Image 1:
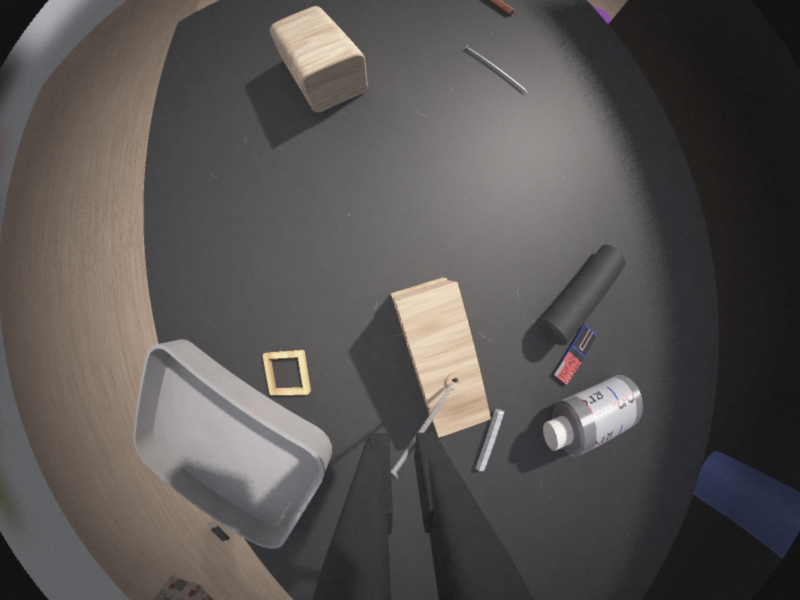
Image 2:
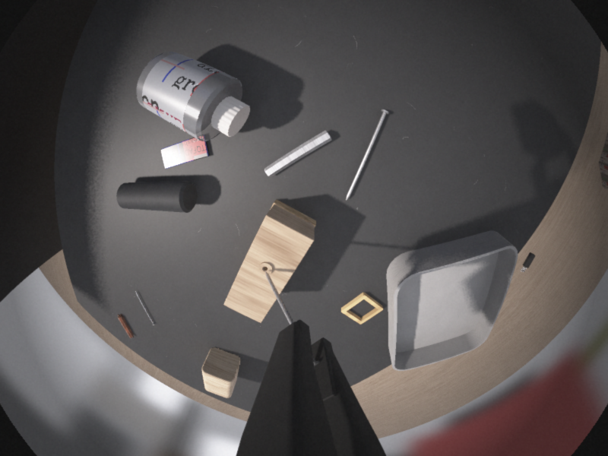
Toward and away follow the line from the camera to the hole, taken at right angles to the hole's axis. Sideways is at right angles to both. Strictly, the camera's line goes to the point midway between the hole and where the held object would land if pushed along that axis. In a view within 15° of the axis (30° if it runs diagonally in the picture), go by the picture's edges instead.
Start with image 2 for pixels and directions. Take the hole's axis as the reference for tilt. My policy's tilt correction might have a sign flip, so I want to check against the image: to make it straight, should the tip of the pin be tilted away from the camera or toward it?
The tip should be tilted away from the camera.
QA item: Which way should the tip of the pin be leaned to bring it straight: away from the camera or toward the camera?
The tip should be leaned 2.9° away from the camera.
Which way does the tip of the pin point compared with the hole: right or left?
Left
